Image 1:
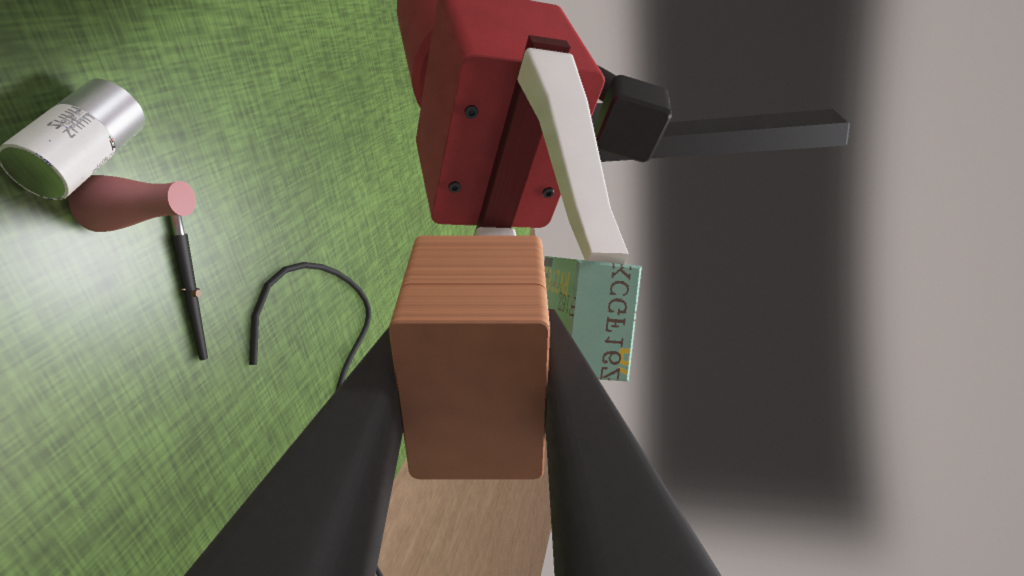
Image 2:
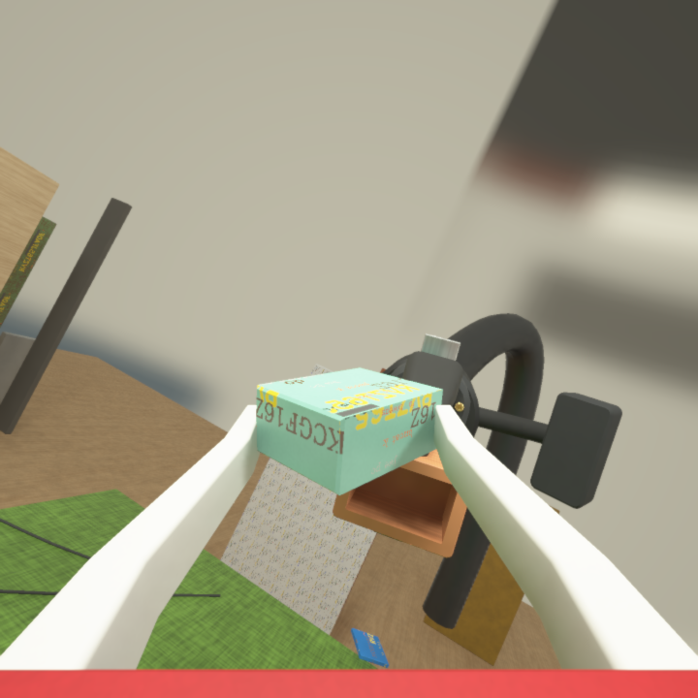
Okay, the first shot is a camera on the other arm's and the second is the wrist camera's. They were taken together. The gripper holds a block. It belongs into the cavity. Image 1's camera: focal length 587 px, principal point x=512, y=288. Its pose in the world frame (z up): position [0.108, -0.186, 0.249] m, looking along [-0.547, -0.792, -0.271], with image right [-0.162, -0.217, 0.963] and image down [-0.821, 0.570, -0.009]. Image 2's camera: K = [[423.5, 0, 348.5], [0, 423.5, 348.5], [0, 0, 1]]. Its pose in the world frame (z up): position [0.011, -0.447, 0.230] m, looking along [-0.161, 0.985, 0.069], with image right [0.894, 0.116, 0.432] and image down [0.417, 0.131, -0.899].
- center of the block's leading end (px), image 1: x=603, y=321
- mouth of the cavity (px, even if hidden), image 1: x=480, y=311
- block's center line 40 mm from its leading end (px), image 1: x=567, y=305
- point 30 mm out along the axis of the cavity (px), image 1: x=485, y=252
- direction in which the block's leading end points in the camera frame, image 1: [0.15, 0.08, -0.99]
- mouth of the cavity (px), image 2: x=400, y=498
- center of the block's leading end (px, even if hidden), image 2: x=396, y=405
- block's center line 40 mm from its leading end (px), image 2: x=301, y=433
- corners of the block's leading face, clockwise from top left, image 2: x=362, y=370, x=441, y=391, x=435, y=445, x=359, y=417
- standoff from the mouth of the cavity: 8.1 mm
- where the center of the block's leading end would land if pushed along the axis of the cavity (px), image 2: x=399, y=400
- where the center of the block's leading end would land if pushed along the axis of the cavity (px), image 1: x=607, y=340
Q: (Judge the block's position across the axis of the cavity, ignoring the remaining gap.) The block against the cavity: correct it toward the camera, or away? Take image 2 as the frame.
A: away
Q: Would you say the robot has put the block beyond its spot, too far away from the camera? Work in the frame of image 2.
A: No
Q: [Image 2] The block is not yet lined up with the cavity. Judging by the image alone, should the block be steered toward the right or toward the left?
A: Toward the right
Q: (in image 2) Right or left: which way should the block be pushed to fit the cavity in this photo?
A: It should be pushed to the right.
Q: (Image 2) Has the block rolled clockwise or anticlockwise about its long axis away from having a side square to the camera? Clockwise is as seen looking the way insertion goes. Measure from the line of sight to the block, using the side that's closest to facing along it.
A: clockwise
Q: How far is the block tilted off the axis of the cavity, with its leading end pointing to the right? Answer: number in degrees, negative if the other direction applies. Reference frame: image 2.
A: 27
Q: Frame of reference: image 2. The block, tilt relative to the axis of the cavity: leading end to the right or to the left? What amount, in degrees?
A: right, 27°
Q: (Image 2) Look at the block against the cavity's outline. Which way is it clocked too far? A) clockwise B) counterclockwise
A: B
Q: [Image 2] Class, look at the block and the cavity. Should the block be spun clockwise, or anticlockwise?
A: clockwise
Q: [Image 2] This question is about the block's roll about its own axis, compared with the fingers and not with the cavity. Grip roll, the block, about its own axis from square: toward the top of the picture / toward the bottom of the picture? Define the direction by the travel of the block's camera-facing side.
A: down
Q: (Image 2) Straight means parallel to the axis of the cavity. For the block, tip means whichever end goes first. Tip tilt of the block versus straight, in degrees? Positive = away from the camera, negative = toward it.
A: -12°
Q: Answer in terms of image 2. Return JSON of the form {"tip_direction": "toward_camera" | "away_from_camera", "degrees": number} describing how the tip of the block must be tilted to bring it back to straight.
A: {"tip_direction": "away_from_camera", "degrees": 12}
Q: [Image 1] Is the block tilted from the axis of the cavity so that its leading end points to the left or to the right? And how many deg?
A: right, 11°
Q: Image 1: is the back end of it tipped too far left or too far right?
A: left
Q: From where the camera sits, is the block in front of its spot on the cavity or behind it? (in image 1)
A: behind
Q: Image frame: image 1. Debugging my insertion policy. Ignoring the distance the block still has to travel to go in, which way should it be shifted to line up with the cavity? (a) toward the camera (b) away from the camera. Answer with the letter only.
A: a
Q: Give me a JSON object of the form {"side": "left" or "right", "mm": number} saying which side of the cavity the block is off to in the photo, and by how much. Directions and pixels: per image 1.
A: {"side": "right", "mm": 31.4}
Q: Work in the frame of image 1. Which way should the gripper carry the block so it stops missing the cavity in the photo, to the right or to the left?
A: It should carry it to the left.
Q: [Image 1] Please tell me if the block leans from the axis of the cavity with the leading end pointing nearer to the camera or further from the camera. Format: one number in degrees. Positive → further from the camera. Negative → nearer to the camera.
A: -27
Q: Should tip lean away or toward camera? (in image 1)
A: away
